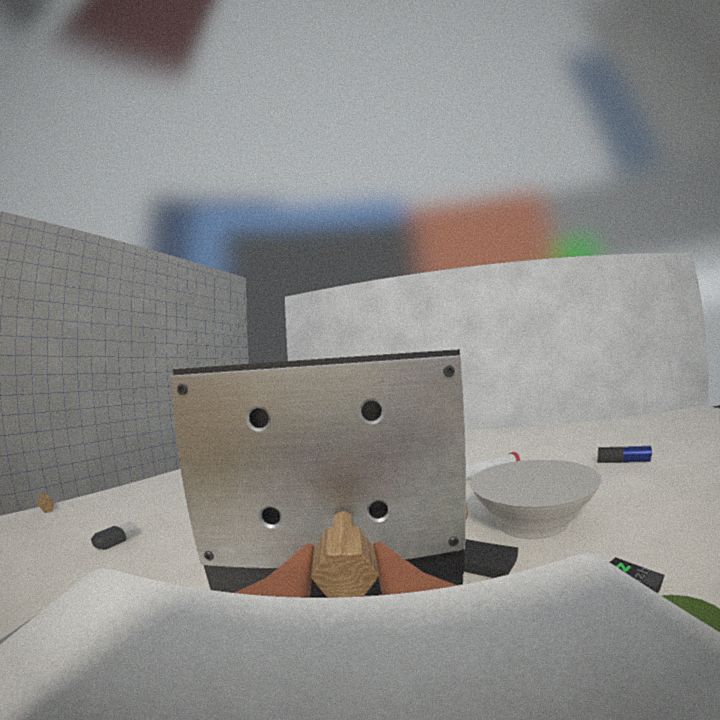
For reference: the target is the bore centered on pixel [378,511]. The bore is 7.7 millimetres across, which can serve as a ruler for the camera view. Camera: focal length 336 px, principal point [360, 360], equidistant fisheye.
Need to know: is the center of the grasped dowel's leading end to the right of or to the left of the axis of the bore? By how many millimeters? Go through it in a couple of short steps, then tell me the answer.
Leading end at [343, 519], bore at [378, 511]
Gap along the axis ≈ 1.2 mm
Pushed straight in, it lands at [343, 518]
Its miss has a component of 36.1 px to the left
Scale that way ≈ 2.65 px/mm
Offset = 36.1 / 2.65 = 13.6 mm
Final answer: Left, 13.6 mm
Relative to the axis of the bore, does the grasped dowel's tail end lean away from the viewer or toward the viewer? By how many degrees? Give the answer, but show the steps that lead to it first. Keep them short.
If it were straight, the grasped dowel would be seen about 25° from end-on
It's seen about 26° from end-on
Its tail end leans 26 - 25 = 1° away from the viewer, so its leading end points toward the viewer
Final answer: Away, 1°
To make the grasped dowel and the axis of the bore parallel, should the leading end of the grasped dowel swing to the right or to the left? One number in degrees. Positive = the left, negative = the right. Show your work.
Leading end at [343, 519]
30 mm back along its center line: [344, 561]
If it were straight, that would be at [345, 560]
The difference has a component of 1.0 px to the left
At about 3.41 px/mm, that's 1.0 / 3.41 = 0.3 mm
Its tail end leans asin(0.3 / 30) = 1° that way, so its leading end points to the right
Final answer: 1
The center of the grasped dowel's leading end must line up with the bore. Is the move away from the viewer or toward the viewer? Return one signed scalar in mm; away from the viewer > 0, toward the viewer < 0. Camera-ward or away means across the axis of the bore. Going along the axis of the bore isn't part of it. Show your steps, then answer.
Leading end at [343, 519], bore at [378, 511]
Gap along the axis ≈ 1.2 mm
Pushed straight in, it lands at [343, 518]
Its miss has a component of 1.3 px away from the viewer
Scale that way ≈ 2.33 px/mm
Offset = 1.3 / 2.33 = 0.6 mm
Final answer: -0.6
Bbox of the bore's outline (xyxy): [368, 501, 388, 519]
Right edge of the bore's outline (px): [388, 509]
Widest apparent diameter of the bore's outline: 20 px
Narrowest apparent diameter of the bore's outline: 18 px
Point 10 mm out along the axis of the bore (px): [382, 521]
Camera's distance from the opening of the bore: 13.1 cm
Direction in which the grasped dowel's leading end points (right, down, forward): [-0.06, 0.03, 1.00]
